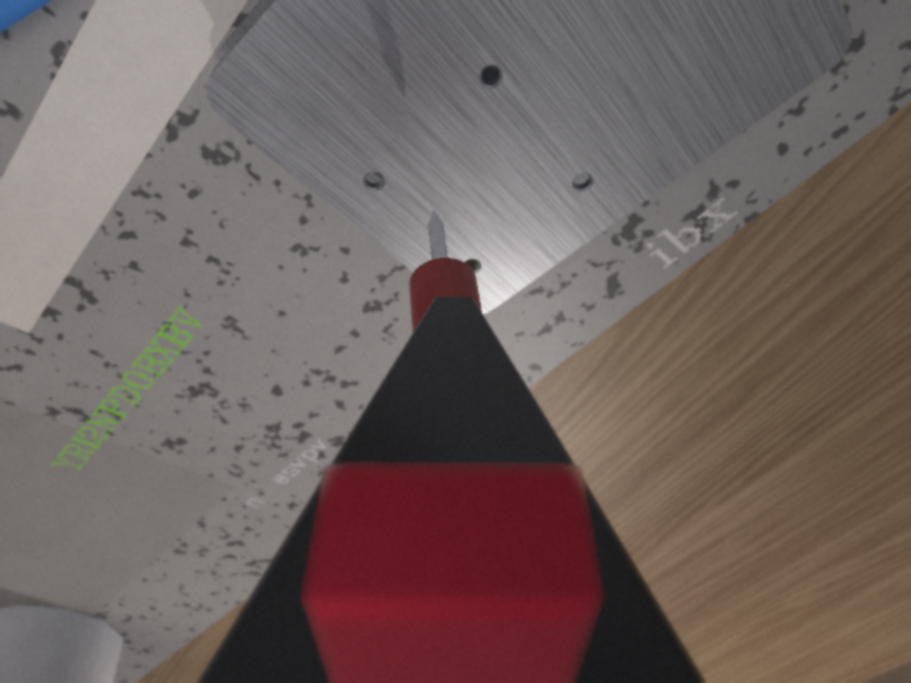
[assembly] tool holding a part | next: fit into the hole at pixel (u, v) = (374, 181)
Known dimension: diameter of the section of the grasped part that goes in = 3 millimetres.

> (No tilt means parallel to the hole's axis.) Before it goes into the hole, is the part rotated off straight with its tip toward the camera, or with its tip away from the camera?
It's rotated with its tip toward the camera.
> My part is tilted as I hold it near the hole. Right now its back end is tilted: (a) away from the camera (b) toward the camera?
a
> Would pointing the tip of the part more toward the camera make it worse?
Yes
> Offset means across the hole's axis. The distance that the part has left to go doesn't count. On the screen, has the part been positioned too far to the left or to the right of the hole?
It has been positioned too far to the right.
